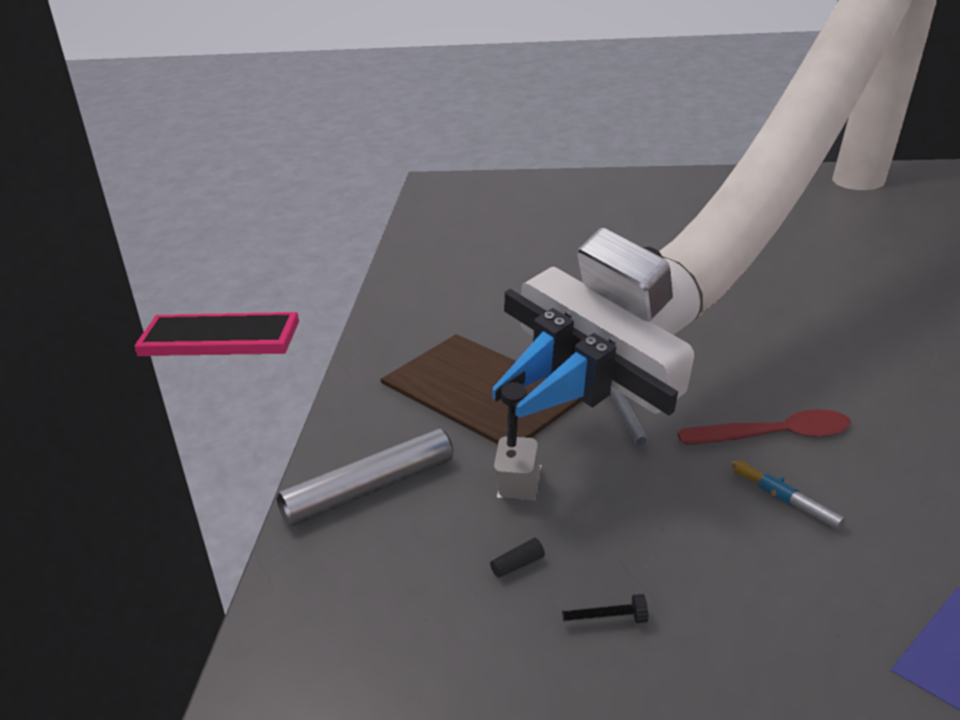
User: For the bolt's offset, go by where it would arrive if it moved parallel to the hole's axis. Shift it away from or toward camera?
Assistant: Away
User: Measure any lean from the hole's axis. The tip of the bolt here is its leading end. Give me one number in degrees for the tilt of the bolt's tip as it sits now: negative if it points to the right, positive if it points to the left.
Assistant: +7°
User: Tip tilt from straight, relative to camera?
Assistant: 6° toward the camera.
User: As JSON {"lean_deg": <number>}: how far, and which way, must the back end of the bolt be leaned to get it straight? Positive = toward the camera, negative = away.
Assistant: {"lean_deg": 6}
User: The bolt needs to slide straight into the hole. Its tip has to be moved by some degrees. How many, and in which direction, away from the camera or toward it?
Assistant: 6 degrees, away from the camera.
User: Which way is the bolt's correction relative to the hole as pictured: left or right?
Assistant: Left
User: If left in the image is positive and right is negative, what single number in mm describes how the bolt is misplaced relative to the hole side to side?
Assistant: -1.0 mm
